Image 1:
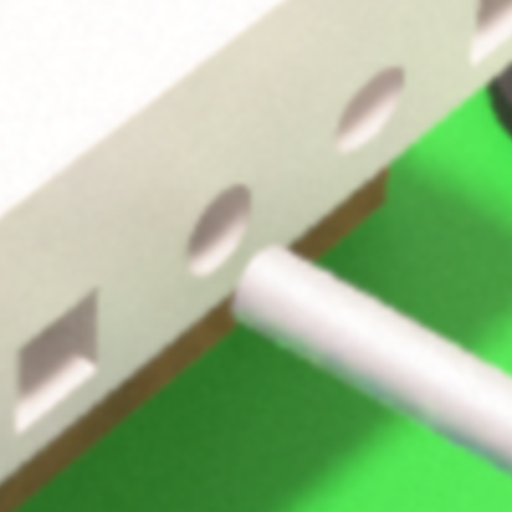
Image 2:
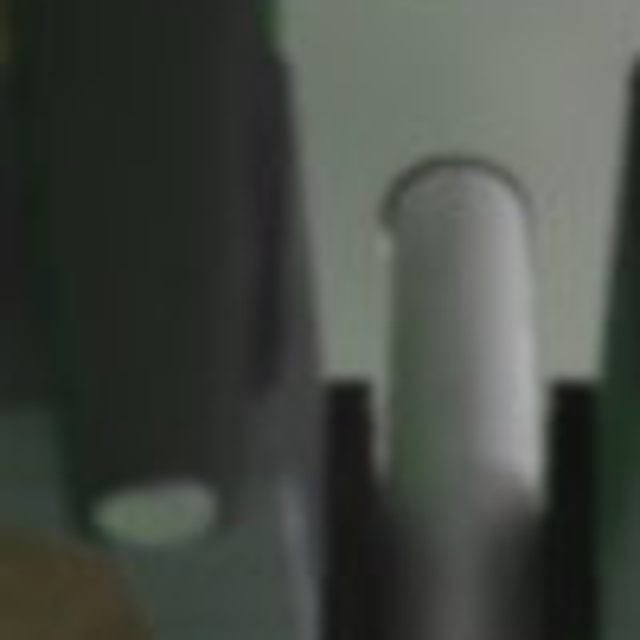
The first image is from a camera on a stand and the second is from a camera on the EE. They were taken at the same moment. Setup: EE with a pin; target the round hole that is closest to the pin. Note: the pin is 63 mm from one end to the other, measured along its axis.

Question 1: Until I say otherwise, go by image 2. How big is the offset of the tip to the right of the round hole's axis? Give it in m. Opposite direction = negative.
0.000
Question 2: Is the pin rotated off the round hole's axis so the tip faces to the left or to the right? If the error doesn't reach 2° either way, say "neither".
neither
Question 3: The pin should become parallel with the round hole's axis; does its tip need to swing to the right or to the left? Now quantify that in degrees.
0°
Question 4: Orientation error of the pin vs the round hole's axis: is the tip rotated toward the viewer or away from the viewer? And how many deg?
Toward, 2°
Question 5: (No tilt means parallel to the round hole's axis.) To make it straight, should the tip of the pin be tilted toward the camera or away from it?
The tip should be tilted 2° away from the camera.
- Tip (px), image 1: (258, 283)
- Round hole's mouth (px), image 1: (219, 229)
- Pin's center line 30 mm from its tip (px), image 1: (499, 420)
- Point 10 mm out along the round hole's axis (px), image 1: (293, 275)
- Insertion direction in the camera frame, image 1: [-0.73, -0.44, 0.53]
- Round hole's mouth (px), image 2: (455, 223)
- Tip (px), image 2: (457, 222)
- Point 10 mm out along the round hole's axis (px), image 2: (454, 278)
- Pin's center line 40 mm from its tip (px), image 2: (460, 520)
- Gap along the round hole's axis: 0.008 m
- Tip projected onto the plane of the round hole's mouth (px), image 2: (458, 178)
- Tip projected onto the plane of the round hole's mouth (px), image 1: (197, 245)
